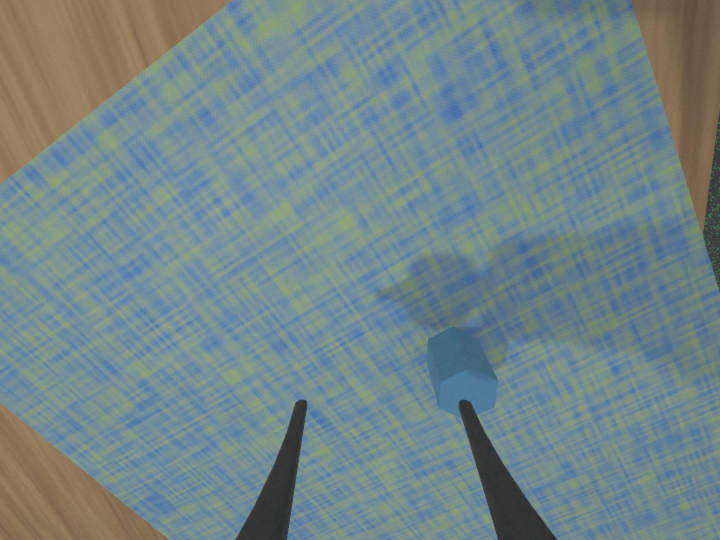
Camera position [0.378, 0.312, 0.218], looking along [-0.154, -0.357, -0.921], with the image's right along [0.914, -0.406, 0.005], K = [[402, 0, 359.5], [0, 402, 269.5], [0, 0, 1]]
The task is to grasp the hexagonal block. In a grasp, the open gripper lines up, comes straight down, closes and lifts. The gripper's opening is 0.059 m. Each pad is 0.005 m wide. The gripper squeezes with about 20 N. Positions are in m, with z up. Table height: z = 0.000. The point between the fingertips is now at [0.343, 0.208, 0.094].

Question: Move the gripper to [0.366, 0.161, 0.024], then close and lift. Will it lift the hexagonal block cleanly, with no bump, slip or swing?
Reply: Yes

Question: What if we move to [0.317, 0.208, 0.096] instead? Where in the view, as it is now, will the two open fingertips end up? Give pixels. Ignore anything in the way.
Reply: [248, 428] and [397, 428]

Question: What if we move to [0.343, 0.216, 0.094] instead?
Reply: [298, 389] and [452, 389]

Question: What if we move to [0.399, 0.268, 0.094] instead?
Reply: [382, 208] and [569, 208]

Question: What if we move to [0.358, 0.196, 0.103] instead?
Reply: [357, 431] and [515, 431]
